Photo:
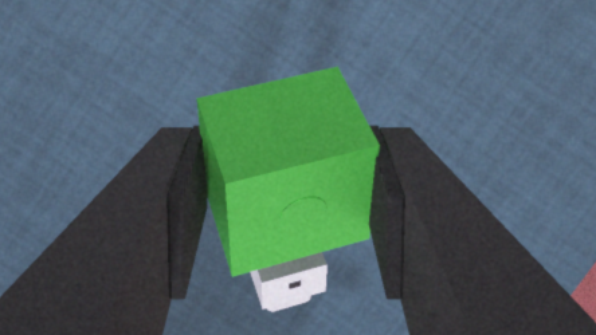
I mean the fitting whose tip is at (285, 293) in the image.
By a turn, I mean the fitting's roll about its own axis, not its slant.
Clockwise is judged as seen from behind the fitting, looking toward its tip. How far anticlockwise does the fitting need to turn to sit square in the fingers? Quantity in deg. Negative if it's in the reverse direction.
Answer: -18
